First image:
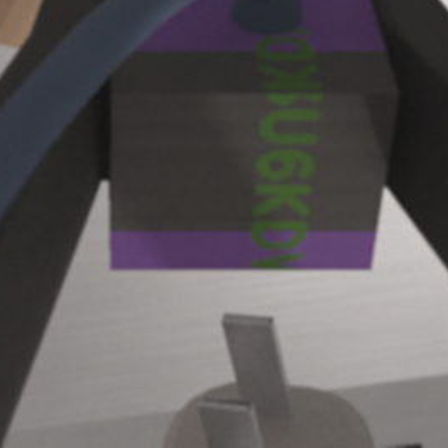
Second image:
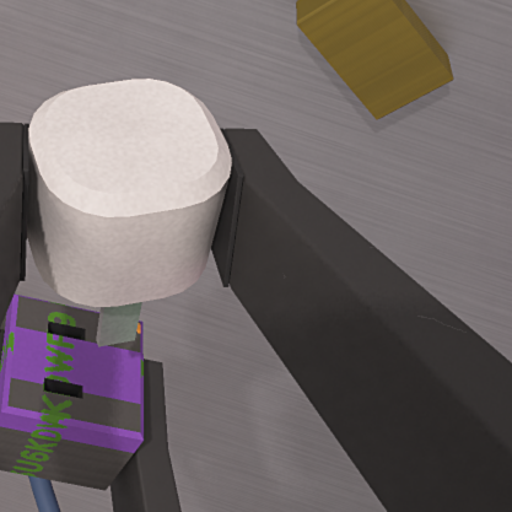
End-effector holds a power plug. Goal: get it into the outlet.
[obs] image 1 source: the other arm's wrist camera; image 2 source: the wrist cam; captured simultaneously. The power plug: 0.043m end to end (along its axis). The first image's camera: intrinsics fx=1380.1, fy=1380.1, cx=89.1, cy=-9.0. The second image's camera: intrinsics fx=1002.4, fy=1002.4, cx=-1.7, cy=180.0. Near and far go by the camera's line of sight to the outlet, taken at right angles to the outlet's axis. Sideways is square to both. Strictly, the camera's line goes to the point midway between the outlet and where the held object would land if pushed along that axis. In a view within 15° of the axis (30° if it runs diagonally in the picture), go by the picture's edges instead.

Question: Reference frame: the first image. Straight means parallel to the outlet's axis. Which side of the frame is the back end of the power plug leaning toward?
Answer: Right

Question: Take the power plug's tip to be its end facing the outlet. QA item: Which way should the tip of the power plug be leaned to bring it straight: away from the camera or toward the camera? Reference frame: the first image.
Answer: The tip should be leaned 2.3° away from the camera.

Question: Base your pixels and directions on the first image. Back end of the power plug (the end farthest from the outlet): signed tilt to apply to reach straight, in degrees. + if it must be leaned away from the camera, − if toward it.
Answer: -2.3°

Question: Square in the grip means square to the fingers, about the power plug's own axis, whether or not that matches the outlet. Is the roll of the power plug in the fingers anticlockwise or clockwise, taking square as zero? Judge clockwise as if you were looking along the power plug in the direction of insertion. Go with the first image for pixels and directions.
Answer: anticlockwise

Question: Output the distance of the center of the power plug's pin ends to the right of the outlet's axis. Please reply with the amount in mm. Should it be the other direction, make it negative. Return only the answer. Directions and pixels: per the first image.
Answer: -0.1

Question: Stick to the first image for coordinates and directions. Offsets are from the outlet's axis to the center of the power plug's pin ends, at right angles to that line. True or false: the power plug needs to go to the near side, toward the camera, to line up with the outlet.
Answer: False

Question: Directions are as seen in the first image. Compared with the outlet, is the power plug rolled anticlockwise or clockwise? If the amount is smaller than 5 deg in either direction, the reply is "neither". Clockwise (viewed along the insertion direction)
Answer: anticlockwise

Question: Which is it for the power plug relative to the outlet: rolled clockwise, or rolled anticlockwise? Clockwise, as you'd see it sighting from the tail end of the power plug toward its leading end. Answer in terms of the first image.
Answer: anticlockwise
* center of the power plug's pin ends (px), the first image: [235, 358]
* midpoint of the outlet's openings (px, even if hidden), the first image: [251, 191]
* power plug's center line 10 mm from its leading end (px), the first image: [249, 412]
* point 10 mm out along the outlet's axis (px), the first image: [245, 256]
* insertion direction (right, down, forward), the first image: [0.00, -0.83, -0.55]
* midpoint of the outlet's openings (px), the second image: [65, 358]
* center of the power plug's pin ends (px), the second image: [104, 310]
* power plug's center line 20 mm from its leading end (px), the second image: [115, 237]
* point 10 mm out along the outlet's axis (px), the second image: [79, 331]
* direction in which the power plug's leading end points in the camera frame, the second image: [0.00, 0.67, 0.74]
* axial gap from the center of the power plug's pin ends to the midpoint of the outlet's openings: 23.1 mm
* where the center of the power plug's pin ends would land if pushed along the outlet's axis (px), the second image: [67, 376]
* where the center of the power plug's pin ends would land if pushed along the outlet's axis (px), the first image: [248, 213]
